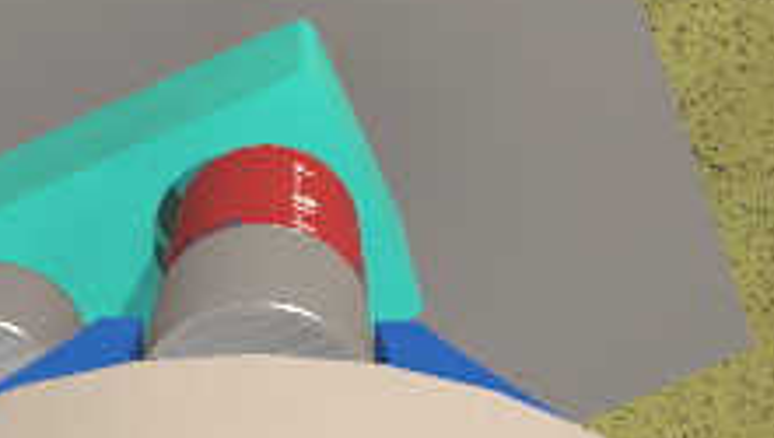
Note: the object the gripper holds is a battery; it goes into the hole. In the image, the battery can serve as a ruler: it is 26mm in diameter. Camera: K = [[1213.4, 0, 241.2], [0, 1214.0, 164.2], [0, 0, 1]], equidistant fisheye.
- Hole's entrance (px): [245, 240]
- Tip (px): [266, 230]
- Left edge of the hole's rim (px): [152, 235]
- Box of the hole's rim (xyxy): [152, 151, 338, 323]
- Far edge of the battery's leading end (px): [262, 312]
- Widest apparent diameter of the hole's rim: 186 px
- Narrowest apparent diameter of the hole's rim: 170 px
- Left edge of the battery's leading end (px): [175, 225]
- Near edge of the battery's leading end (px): [271, 143]
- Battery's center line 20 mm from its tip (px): [263, 291]
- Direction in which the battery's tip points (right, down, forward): [0.04, -0.33, 0.94]
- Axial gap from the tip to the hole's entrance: 1.4 mm
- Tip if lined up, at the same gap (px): [245, 243]
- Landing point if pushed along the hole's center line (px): [267, 226]
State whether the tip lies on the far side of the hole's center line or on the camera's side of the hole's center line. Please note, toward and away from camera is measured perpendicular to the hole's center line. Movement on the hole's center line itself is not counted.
Camera's side
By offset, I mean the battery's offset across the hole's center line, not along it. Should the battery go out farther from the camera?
Yes
